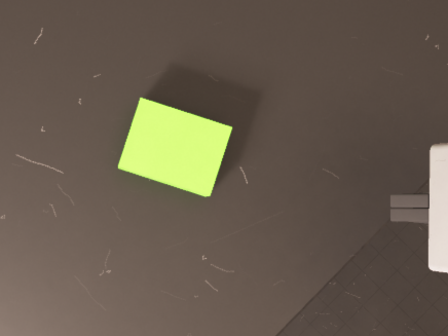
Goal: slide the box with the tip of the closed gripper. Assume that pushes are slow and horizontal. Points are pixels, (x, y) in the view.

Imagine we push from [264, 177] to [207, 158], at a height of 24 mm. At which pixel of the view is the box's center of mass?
[173, 148]

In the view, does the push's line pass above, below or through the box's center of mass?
Through it

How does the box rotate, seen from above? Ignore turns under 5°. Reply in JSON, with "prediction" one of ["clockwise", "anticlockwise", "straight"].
{"prediction": "straight"}
